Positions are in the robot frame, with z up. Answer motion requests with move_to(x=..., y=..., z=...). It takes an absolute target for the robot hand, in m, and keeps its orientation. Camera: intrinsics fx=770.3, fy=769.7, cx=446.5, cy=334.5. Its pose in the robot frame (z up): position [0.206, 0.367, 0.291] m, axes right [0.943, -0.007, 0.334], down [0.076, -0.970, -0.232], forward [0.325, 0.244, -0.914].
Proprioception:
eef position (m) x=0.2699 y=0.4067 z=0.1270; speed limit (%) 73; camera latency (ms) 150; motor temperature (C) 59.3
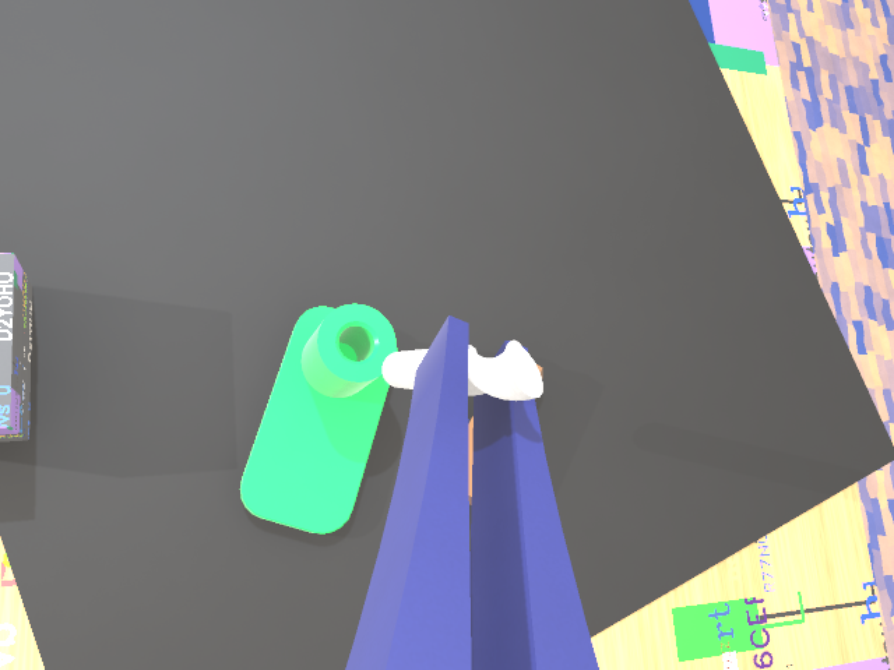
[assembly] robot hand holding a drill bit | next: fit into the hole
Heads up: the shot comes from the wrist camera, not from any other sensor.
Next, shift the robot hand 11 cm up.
move_to(x=0.2699, y=0.4067, z=0.2370)

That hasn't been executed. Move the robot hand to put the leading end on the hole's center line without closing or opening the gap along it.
move_to(x=0.2593, y=0.4183, z=0.1270)
